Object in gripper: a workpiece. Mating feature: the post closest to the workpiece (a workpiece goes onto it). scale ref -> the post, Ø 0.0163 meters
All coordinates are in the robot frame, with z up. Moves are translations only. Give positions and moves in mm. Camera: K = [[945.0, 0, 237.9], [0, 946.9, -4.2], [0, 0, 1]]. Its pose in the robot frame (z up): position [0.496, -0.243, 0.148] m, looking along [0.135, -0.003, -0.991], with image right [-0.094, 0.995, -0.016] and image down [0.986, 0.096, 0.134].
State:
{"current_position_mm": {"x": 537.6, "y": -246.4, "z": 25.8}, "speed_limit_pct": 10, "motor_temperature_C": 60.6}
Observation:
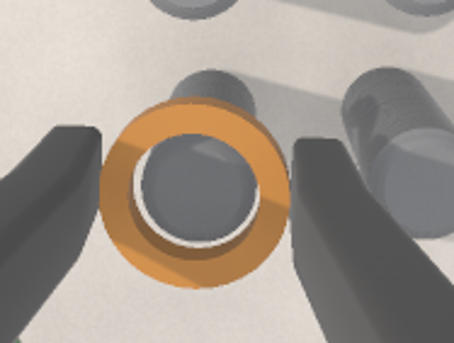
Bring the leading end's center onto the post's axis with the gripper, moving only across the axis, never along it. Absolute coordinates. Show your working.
Now at {"x": 537.6, "y": -246.4, "z": 25.8}
Move by {"x": 1.3, "y": 0.2, "z": 0.0}
x: 537.6 + 1.3 = 538.9
y: -246.4 + 0.2 = -246.2
z: 25.8 + 0.0 = 25.8
Final answer: {"x": 538.9, "y": -246.2, "z": 25.8}
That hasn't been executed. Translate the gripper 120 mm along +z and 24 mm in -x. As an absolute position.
{"x": 513.6, "y": -246.4, "z": 145.8}
